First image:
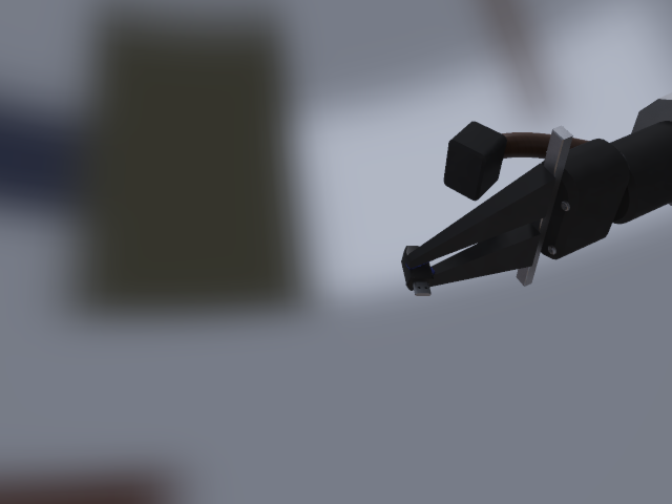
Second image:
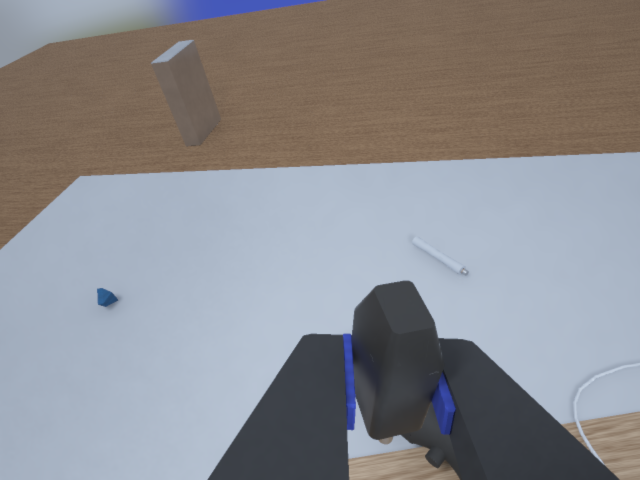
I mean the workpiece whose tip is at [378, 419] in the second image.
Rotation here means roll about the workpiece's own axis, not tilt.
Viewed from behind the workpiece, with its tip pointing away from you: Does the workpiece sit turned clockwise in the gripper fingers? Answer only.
no
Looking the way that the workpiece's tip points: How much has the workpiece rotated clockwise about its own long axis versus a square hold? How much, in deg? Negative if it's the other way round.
-16
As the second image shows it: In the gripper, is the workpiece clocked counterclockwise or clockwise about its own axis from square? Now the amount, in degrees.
16° counterclockwise
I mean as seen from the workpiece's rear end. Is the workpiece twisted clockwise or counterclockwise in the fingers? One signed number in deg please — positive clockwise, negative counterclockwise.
-16
